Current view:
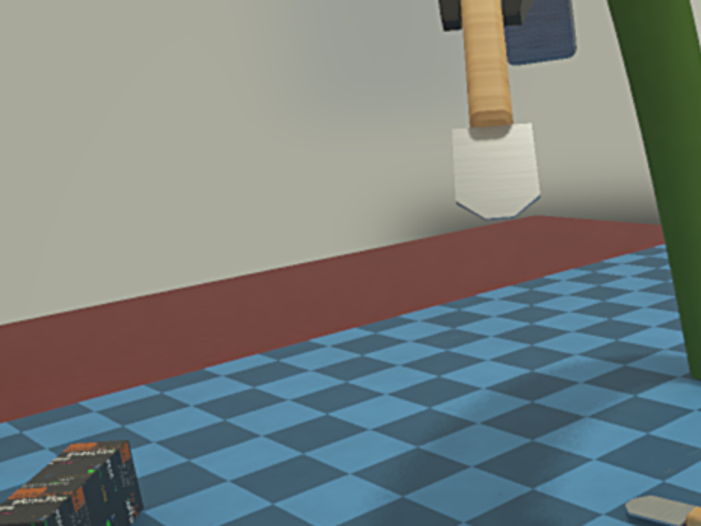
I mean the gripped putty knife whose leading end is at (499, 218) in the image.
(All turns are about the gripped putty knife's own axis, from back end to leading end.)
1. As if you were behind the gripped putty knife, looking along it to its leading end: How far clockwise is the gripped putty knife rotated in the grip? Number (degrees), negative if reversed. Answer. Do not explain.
-5
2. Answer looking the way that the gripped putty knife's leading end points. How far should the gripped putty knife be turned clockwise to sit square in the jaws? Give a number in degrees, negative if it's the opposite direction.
+5
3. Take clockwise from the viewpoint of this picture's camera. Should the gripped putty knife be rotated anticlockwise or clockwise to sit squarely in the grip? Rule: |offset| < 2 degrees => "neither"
Anticlockwise
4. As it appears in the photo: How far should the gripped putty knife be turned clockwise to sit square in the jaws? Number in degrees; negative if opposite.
-5
